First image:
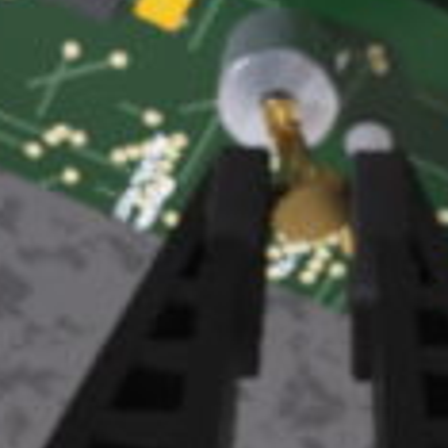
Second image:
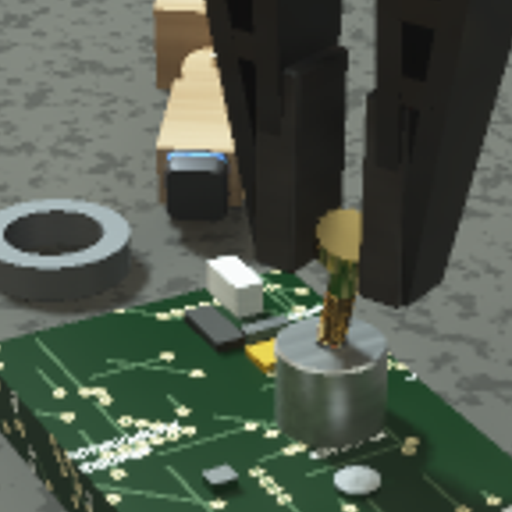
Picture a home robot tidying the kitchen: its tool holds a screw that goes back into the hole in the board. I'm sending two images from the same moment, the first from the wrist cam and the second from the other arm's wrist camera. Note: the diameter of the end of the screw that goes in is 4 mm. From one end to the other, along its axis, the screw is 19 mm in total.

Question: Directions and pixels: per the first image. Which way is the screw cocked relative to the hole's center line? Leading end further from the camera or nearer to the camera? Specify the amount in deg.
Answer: 8 deg nearer
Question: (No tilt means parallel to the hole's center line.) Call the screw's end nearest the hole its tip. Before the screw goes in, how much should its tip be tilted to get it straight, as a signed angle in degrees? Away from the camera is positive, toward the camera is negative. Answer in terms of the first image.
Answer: +8°
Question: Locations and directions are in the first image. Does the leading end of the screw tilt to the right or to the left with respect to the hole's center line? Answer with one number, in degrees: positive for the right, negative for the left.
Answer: -16
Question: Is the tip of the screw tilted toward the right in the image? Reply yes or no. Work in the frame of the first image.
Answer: no
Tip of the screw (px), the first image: [277, 108]
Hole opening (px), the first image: [278, 105]
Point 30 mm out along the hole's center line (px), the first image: [266, 256]
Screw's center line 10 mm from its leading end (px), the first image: [296, 163]
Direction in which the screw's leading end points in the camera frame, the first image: [-0.24, -0.59, 0.77]
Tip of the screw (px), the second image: [331, 336]
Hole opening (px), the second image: [331, 342]
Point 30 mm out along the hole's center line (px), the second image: [333, 132]
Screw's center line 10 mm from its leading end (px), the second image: [343, 283]
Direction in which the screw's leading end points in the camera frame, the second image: [-0.24, 0.63, 0.74]
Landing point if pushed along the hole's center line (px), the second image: [331, 342]
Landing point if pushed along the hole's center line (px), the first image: [278, 105]
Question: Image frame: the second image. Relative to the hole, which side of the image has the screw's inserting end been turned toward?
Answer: Left
